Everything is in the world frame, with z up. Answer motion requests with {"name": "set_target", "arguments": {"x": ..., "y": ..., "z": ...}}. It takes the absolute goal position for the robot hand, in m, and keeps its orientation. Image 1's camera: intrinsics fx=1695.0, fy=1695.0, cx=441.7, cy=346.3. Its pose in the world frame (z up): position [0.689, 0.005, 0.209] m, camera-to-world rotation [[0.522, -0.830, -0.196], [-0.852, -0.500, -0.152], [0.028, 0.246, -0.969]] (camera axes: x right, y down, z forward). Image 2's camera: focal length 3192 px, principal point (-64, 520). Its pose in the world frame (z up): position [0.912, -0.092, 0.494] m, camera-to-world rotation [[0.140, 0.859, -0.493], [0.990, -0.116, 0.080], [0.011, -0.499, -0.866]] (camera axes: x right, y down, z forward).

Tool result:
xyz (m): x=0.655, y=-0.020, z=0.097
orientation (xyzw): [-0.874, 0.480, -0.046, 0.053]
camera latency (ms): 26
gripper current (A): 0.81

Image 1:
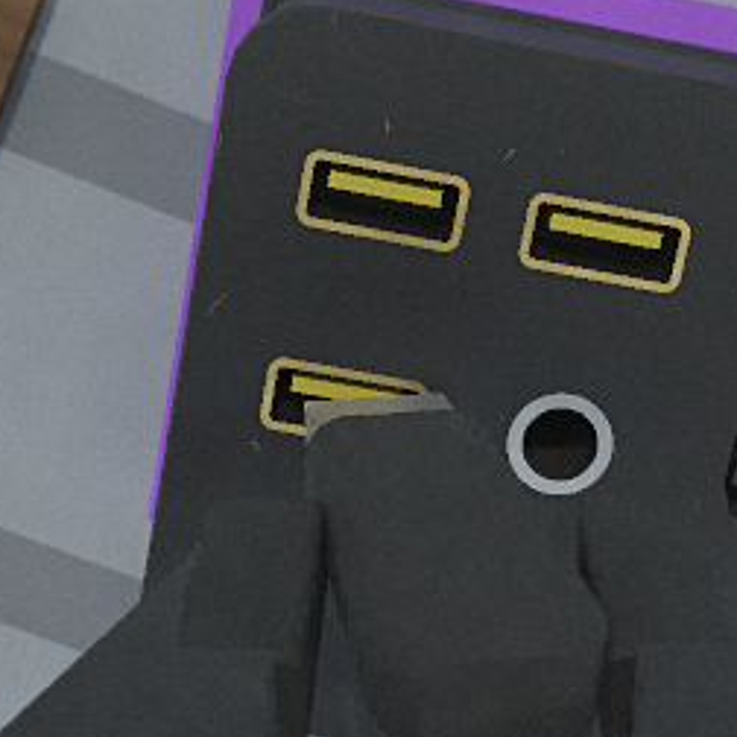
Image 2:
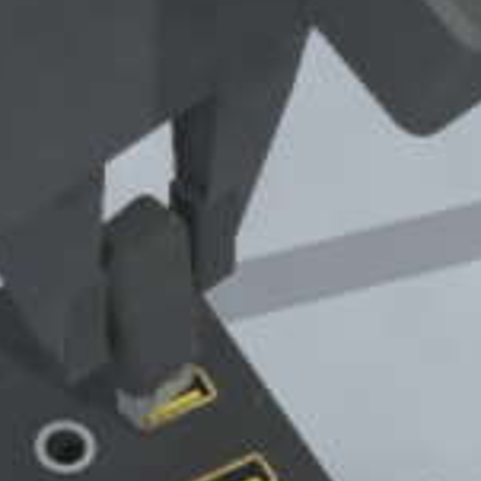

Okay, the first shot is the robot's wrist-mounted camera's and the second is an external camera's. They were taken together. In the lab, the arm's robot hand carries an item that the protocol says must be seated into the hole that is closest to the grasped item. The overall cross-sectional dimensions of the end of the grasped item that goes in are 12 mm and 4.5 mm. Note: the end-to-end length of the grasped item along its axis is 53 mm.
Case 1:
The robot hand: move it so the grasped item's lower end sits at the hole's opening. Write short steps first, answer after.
Now at x=0.655, y=-0.020, z=0.097
Move by x=-0.001, y=0.003, z=-0.003
x: 0.655 - 0.001 = 0.654
y: -0.020 + 0.003 = -0.017
z: 0.097 - 0.003 = 0.094
So: {"name": "set_target", "arguments": {"x": 0.654, "y": -0.017, "z": 0.094}}
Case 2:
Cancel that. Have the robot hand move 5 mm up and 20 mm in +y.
{"name": "set_target", "arguments": {"x": 0.655, "y": 0.000, "z": 0.102}}
